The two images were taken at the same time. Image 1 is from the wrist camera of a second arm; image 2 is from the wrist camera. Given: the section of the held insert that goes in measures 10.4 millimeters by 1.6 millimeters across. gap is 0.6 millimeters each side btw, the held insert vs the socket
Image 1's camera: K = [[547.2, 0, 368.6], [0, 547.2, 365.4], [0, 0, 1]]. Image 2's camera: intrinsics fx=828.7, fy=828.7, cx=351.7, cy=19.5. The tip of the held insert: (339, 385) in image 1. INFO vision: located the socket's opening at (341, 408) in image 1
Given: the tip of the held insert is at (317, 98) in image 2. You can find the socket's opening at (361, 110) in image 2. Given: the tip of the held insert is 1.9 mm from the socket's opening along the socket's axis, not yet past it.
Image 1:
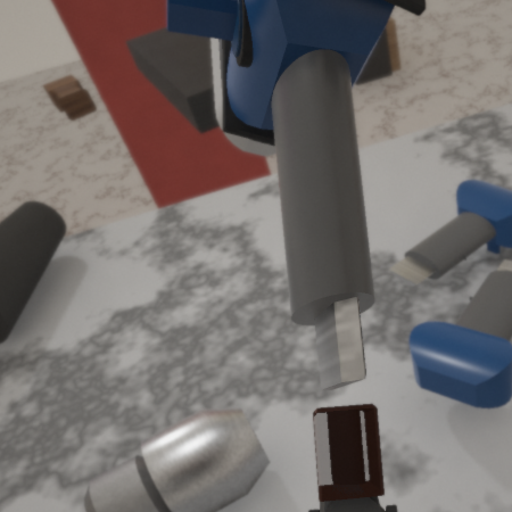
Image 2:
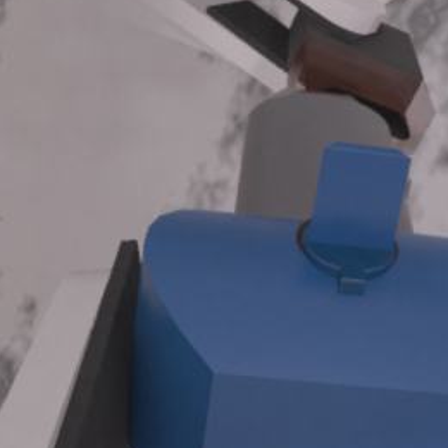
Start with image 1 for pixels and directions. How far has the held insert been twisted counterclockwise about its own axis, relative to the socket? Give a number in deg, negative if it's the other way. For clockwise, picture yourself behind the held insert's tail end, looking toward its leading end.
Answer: 15

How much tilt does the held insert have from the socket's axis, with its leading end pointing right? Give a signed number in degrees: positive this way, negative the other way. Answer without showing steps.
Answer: 1

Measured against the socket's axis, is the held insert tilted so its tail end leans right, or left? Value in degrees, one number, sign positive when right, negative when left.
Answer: -1

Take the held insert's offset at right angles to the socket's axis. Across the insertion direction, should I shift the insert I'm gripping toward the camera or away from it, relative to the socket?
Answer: I should shift it away from the camera.

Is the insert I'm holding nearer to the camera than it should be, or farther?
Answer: It's nearer than it should be.
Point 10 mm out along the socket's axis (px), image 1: (333, 310)
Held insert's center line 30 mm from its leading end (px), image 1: (307, 76)
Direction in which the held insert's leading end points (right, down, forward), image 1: [0.11, 0.99, -0.11]
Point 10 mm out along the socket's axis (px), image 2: (369, 160)
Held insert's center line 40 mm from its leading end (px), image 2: (334, 412)
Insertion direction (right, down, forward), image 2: [-0.06, -0.34, 0.94]
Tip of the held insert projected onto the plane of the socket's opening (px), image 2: (317, 90)
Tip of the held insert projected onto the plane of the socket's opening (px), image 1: (340, 406)

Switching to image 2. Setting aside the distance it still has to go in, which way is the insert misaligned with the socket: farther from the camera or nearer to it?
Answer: Nearer

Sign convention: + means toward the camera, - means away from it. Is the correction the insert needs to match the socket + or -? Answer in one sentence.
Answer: The correction is -.

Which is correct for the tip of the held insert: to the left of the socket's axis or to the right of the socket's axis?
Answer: Left

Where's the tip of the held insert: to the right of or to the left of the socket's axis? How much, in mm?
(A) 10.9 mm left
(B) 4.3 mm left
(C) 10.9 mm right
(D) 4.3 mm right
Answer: B
